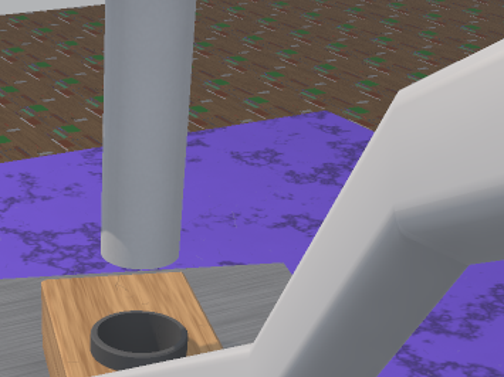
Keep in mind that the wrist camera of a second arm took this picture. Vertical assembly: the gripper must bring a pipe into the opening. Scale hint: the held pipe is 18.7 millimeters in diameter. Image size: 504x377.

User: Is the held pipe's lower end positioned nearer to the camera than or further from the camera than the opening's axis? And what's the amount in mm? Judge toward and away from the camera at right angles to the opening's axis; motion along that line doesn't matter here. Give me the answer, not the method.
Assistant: 0.7 mm nearer

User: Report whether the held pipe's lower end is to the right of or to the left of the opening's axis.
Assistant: left

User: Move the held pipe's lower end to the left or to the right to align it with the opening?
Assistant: right

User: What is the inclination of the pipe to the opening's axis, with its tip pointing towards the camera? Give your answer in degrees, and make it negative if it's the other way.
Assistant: 0

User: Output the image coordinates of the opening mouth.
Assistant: (139, 332)

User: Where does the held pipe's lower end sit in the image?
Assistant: (139, 252)

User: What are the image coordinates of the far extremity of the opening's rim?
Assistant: (140, 312)

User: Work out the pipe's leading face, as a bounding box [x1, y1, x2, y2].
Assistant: [100, 237, 178, 269]

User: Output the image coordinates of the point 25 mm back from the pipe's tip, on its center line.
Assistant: (144, 147)

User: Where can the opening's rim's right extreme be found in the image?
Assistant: (181, 333)

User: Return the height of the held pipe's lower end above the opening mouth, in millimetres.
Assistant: 21.5

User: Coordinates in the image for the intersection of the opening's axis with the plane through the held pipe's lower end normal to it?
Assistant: (143, 251)

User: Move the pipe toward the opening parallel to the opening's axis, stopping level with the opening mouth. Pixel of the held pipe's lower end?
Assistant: (136, 333)
